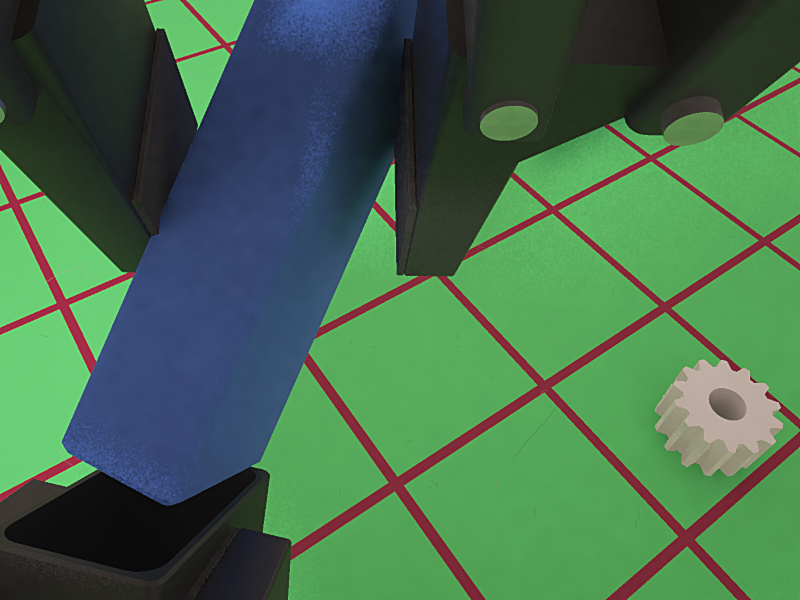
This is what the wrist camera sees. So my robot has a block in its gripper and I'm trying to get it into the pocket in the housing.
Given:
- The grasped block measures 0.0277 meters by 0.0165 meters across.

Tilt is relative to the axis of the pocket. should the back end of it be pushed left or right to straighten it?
left
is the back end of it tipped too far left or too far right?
right
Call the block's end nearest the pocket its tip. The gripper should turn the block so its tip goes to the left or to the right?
So the tip goes to the right.
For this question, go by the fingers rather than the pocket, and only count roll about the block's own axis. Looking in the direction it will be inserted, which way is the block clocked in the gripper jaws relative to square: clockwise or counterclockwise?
Clockwise
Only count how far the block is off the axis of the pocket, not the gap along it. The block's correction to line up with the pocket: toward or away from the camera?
Toward
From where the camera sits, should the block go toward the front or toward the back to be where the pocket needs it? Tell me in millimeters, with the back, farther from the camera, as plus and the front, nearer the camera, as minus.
-4.3 mm
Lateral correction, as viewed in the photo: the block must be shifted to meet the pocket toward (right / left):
Left
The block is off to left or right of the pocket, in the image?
Right
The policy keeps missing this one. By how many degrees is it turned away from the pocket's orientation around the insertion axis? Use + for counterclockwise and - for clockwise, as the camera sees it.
-2°
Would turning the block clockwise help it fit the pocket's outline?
No.
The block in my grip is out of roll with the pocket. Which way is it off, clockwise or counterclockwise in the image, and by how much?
Clockwise, by 2°.
